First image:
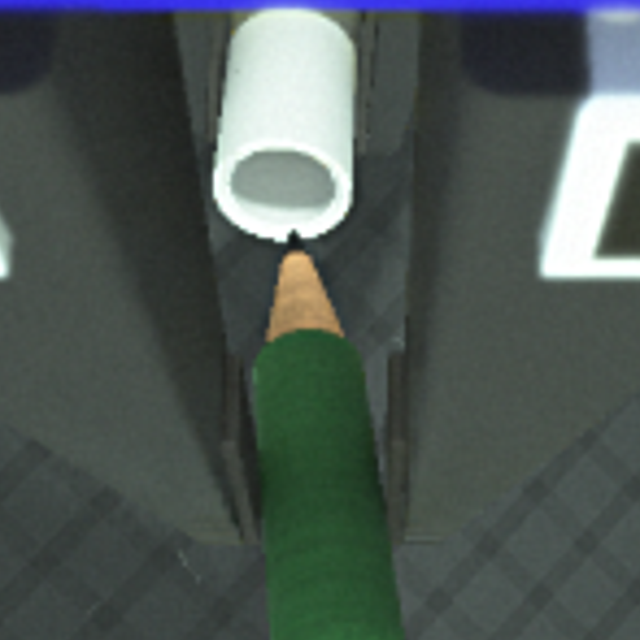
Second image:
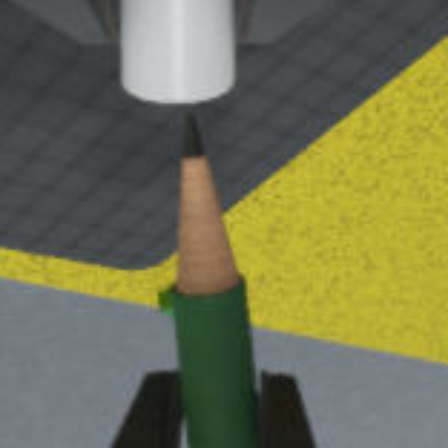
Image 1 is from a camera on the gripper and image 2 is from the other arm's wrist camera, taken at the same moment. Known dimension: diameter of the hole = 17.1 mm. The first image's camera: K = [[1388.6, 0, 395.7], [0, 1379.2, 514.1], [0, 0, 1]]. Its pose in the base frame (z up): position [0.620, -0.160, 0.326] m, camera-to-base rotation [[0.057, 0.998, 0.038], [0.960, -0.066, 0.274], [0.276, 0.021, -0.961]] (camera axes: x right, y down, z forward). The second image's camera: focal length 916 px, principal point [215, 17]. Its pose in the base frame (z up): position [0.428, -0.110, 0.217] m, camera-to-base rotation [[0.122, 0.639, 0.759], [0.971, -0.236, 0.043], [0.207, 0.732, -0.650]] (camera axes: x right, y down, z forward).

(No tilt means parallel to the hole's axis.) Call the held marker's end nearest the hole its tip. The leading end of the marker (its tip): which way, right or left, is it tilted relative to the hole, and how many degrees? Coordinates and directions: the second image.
Left, 6°
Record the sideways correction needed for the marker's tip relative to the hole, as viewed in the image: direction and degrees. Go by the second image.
Right, 6°
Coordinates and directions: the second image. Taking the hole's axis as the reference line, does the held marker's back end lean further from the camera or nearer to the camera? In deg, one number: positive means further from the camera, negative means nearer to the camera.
-14
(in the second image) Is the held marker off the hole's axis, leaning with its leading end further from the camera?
Yes
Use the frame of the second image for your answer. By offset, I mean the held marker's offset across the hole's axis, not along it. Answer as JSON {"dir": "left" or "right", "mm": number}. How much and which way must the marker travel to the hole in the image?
{"dir": "left", "mm": 2.3}
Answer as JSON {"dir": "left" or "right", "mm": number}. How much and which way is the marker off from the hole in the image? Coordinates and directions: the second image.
{"dir": "right", "mm": 2.3}
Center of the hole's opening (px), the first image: [282, 193]
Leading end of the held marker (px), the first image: [293, 233]
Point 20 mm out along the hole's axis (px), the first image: [274, 287]
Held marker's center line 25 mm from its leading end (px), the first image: [303, 328]
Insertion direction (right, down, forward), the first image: [0.02, -0.85, 0.53]
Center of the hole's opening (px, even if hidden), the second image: [178, 82]
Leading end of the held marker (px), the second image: [189, 114]
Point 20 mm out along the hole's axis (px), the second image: [179, 173]
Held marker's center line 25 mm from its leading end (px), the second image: [202, 234]
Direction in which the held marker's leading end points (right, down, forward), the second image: [-0.11, -0.99, -0.05]
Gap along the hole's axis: 7.2 mm
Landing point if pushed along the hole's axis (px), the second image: [189, 80]
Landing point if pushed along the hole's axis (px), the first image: [295, 200]
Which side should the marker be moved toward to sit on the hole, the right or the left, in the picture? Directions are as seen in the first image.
left
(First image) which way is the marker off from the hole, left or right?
right
